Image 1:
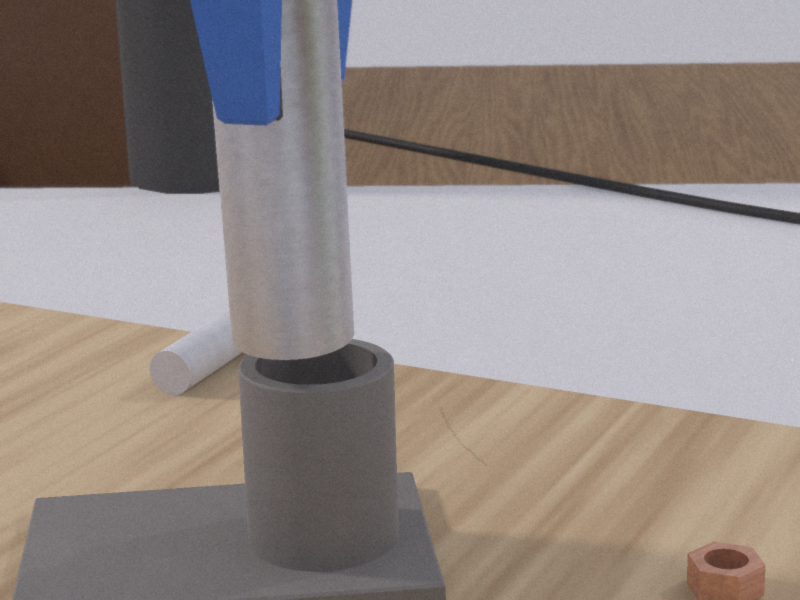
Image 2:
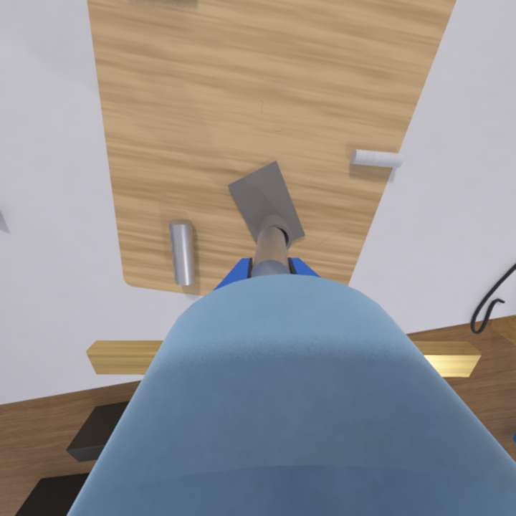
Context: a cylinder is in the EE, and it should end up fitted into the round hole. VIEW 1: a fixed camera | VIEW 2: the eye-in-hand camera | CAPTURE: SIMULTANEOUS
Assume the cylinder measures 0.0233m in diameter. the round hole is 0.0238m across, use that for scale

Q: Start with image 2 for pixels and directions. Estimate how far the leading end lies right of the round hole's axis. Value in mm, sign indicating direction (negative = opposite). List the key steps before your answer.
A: Leading end at (271, 239), round hole at (275, 240)
Gap along the axis ≈ 6.8 mm
Pushed straight in, it lands at (271, 237)
Its miss has a component of 4.2 px left
Scale that way ≈ 1.11 px/mm
Offset = 4.2 / 1.11 = 3.8 mm
Answer: -3.8

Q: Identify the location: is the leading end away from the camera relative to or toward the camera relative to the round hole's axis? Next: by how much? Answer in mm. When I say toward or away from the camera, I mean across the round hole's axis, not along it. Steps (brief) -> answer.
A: Image 2: leading end at (271, 239), round hole at (275, 240)
Image 1: leading end at (293, 335), round hole at (316, 362)
Let g be the gap along the axis, d the offset away from image 2's camera, and s the offset to the right in image 2
s ≈ -3.8 mm
In image 2 it looks -1.1 mm out along the axis: 0.33 g + 0.94 d + 0.03 s = -1.1
In image 1 it looks 5.3 mm out along the axis: 0.94 g - 0.07 d + 0.34 s = 5.3
Solving: g = 6.8 mm, d = -3.4 mm
Answer: Toward, 3.4 mm

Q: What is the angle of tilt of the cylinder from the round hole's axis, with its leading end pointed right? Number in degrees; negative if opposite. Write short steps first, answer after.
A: Leading end at (271, 239)
50 mm back along its center line: (270, 264)
If it were straight, that would be at (274, 264)
The difference has a component of 3.8 px left
At about 1.51 px/mm, that's 3.8 / 1.51 = 2.5 mm
Its tail end leans asin(2.5 / 50) = 3° that way, so its leading end points right
Answer: 3
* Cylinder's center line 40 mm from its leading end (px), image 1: (279, 132)
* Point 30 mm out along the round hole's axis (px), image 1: (309, 212)
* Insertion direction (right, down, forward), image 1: [0.02, 0.95, 0.32]
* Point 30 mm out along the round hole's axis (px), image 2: (278, 252)
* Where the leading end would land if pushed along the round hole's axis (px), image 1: (294, 368)
